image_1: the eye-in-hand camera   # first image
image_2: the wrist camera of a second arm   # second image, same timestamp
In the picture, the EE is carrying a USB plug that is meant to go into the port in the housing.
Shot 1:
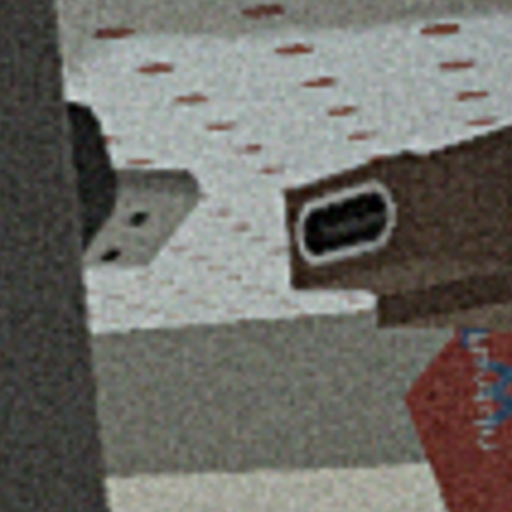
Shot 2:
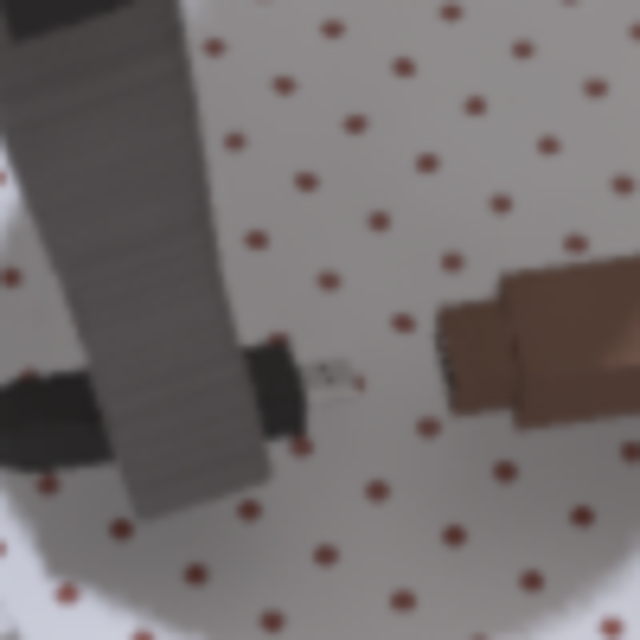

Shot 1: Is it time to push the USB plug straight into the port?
Not yet. Turn the USB plug 23.8° clockwise, as seen from its tail end. Shift the USB plug 1 mm to the near side. Then slide it straight in.
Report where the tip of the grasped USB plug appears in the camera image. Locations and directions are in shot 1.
[169, 220]
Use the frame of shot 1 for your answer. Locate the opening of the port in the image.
[344, 224]
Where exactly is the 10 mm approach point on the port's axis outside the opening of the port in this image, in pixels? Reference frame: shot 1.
[204, 217]
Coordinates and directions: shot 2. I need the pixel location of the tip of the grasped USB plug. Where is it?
[352, 379]
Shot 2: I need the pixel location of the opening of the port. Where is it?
[444, 362]
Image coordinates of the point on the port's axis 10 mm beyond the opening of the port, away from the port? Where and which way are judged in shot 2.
[366, 373]
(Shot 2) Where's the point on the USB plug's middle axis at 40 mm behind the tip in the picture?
[38, 424]
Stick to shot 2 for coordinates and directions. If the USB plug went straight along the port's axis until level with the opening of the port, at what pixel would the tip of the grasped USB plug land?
[446, 366]
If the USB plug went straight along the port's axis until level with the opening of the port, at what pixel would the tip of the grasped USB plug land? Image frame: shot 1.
[337, 228]
